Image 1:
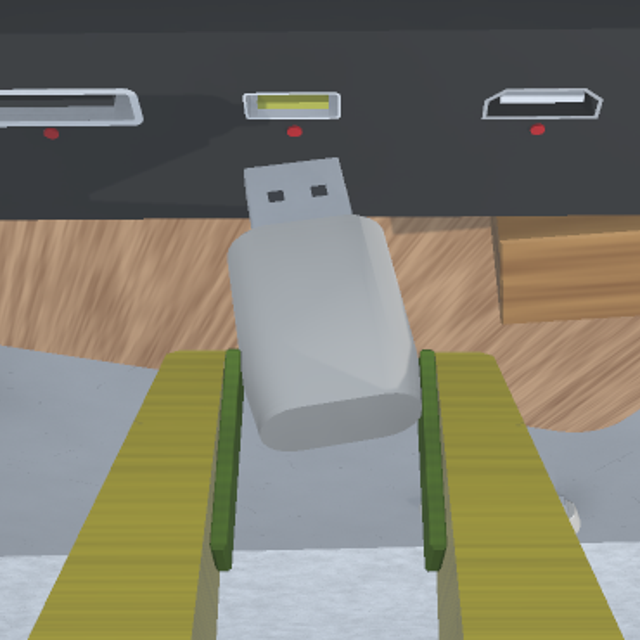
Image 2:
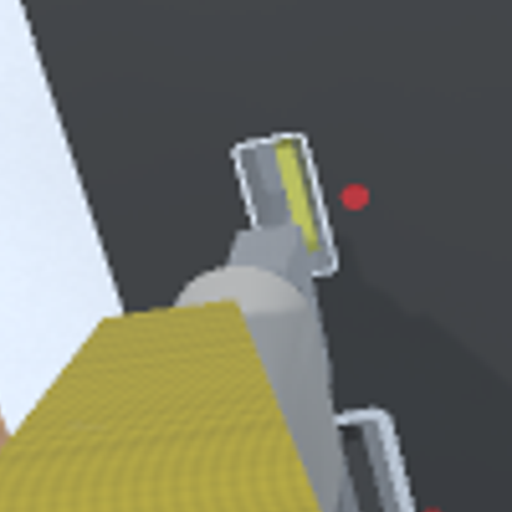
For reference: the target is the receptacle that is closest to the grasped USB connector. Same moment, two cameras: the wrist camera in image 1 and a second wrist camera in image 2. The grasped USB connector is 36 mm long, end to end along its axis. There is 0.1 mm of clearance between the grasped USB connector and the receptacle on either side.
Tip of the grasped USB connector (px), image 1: (291, 174)
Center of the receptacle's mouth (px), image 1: (292, 106)
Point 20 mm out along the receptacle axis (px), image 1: (287, 231)
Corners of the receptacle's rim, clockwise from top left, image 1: (245, 94), (337, 94), (338, 116), (248, 117)
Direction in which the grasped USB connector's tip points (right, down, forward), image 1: [-0.18, -0.70, 0.69]
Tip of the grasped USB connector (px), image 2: (285, 303)
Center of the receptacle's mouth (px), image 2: (286, 209)
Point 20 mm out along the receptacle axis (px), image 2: (302, 379)
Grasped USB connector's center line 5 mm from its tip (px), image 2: (275, 338)
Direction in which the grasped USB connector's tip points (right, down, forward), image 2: [0.13, -0.39, 0.91]
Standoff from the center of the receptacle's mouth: 11.8 mm
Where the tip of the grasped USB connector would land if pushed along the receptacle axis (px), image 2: (277, 208)
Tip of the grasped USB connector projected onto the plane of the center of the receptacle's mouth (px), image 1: (294, 103)

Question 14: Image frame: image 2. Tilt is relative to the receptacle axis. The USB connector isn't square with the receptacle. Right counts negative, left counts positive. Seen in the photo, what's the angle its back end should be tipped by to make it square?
-10°

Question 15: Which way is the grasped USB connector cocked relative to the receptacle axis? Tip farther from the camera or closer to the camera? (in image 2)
Farther

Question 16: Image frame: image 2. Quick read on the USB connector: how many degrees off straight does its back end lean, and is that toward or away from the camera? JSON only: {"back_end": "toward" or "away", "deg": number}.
{"back_end": "toward", "deg": 9}

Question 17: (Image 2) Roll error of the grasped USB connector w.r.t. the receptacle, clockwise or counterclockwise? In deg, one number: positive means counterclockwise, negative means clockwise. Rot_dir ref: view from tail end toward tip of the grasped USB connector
-2

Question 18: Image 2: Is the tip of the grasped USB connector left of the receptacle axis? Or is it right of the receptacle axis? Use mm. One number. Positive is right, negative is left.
-0.7

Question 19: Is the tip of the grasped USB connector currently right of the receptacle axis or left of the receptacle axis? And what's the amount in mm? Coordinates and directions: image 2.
Left, 0.7 mm

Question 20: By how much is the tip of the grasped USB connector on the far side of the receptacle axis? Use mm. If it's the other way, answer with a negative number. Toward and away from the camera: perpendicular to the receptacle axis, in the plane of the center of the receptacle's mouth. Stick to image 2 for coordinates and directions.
-0.2
